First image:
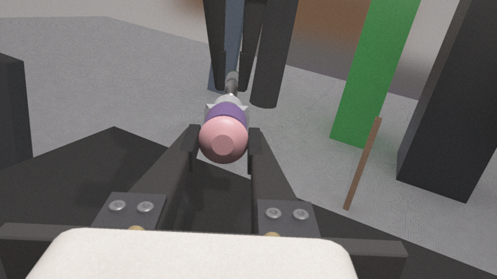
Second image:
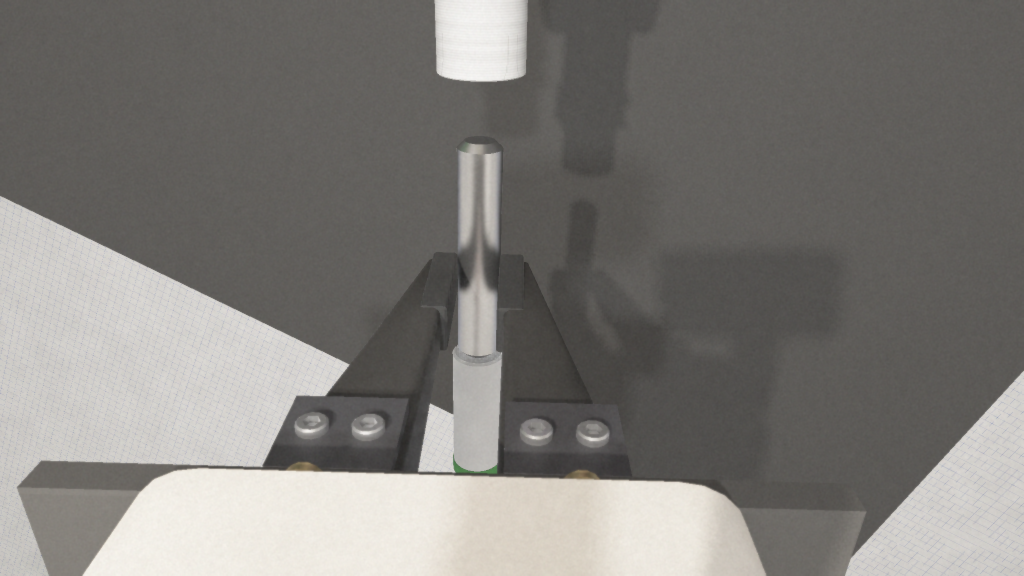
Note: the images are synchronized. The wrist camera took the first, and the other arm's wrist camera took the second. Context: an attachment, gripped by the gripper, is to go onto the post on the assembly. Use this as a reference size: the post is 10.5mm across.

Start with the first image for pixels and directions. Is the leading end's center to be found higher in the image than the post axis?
No

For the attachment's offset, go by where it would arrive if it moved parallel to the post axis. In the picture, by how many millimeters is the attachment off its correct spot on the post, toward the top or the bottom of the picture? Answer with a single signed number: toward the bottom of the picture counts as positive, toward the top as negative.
+1.8 mm

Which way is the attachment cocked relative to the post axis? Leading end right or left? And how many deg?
1° left

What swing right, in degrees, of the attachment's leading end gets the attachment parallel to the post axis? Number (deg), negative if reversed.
1
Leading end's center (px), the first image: (227, 109)
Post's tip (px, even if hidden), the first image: (229, 101)
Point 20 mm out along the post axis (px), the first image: (227, 108)
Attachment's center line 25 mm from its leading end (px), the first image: (226, 120)
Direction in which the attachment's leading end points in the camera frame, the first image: [-0.02, -0.34, 0.94]
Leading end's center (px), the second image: (481, 73)
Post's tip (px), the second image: (480, 140)
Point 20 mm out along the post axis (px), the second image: (480, 46)
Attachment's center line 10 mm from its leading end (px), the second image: (481, 24)
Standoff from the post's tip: 14.2 mm
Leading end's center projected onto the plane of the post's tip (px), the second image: (480, 138)
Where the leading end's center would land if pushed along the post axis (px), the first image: (228, 103)
